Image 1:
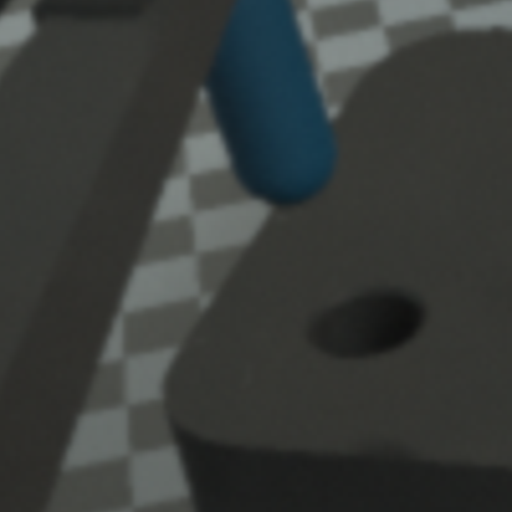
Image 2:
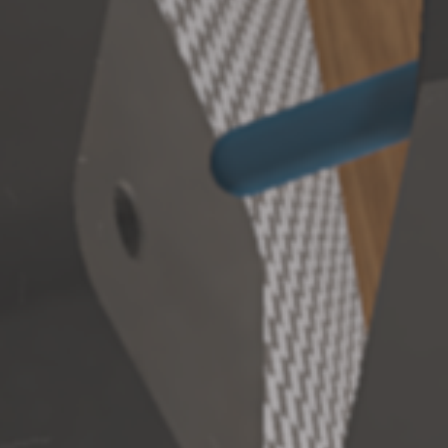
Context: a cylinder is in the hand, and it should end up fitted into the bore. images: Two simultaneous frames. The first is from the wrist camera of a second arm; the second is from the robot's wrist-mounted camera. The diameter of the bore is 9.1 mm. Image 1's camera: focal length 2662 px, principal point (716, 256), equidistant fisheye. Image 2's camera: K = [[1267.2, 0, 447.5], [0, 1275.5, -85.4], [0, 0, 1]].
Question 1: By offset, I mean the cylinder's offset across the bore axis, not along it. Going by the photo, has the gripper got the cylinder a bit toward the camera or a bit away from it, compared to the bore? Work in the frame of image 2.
A bit toward the camera, 2.1 mm.
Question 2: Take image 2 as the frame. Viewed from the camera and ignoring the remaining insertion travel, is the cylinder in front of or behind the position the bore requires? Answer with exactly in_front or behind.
in_front
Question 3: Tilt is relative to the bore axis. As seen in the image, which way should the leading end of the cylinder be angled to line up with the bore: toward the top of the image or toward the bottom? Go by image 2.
top
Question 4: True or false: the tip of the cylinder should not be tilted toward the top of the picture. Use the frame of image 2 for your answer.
False
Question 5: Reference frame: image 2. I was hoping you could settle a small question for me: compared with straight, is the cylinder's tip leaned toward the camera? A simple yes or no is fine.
No
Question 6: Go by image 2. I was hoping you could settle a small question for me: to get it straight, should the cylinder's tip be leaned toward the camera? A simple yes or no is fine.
Yes
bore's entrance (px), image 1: (366, 321)
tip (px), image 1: (298, 197)
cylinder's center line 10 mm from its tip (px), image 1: (261, 87)
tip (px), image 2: (212, 173)
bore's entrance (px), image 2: (130, 221)
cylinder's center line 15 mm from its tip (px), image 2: (329, 129)
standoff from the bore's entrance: 11.6 mm
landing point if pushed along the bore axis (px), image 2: (119, 198)
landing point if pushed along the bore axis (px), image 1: (326, 317)
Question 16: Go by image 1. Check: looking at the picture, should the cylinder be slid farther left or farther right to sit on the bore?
Farther right
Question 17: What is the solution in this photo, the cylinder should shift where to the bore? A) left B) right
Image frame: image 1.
B
